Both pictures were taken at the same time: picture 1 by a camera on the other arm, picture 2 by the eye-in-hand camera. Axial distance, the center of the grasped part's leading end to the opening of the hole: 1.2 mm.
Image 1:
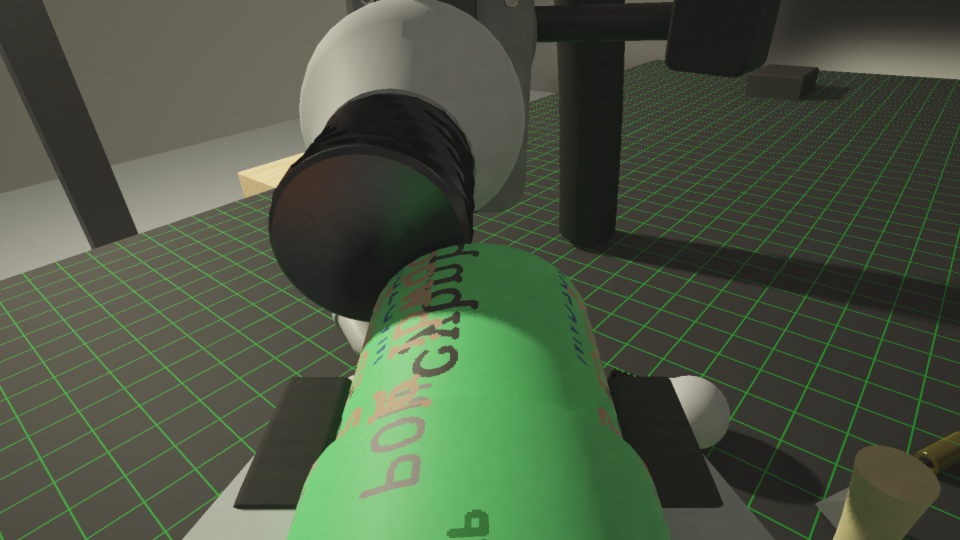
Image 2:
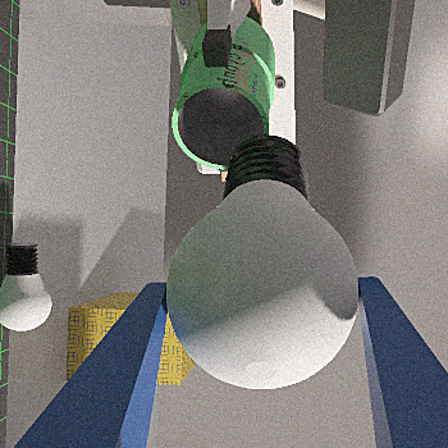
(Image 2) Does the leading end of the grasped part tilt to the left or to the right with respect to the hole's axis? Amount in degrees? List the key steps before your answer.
Leading end at [267, 167]
50 mm back along its center line: [264, 277]
If it were straight, that would be at [263, 277]
The difference has a component of 0.1 px to the right
At about 3.98 px/mm, that's 0.1 / 3.98 = 0.0 mm
Its rear end leans asin(0.0 / 50) = 0° that way
=> 0°
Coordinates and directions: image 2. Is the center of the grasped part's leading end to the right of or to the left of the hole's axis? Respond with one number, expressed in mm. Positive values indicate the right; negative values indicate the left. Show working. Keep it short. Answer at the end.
Leading end at [267, 167], hole at [220, 128]
Gap along the axis ≈ 1.2 mm
Pushed straight in, it lands at [267, 165]
Its miss has a component of 50.2 px to the right
Scale that way ≈ 3.18 px/mm
Offset = 50.2 / 3.18 = 15.8 mm
=> +15.8
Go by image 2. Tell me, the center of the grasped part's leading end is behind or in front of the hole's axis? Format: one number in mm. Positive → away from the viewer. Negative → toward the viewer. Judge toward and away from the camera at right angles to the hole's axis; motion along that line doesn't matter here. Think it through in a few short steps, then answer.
Image 2: leading end at [267, 167], hole at [220, 128]
Image 1: leading end at [369, 245], hole at [480, 338]
Let g be the gap along the axis, d the offset away from image 2's camera, and s the offset to the right in image 2
s ≈ 15.8 mm
In image 2 it looks 9.1 mm out along the axis: 0.49 g + 0.87 d - 0.09 s = 9.1
In image 1 it looks 11.4 mm out along the axis: 0.63 g - 0.13 d + 0.77 s = 11.4
Solving: g = 1.1 mm, d = 11.4 mm
=> +11.4
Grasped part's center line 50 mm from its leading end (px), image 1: [412, 126]
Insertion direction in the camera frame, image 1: [0.01, 0.53, -0.85]
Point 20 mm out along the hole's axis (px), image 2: [214, 163]
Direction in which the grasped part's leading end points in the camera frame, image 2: [-0.02, -0.67, 0.74]
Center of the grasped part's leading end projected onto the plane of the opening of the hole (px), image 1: [367, 250]
